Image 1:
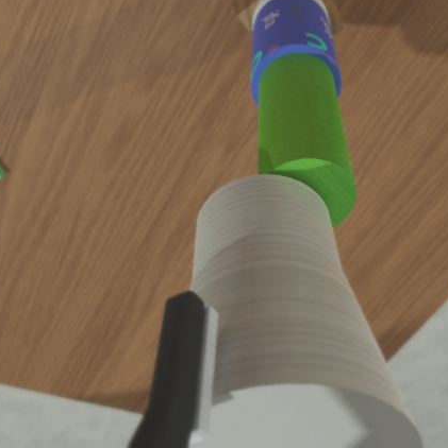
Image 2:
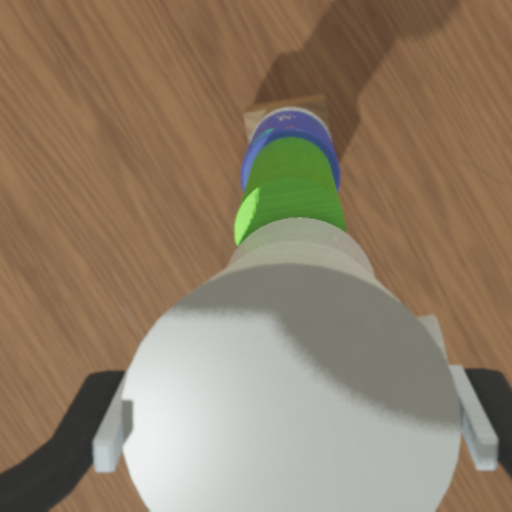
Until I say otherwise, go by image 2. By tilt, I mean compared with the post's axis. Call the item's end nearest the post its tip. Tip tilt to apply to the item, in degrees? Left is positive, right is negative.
+2°
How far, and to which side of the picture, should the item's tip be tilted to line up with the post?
2° to the left
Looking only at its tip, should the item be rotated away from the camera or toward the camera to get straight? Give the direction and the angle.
Toward the camera, 4°
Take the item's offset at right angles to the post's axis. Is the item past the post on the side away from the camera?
Yes
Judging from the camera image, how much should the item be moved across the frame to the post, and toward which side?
1.7 mm toward the left
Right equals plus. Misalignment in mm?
1.7 mm
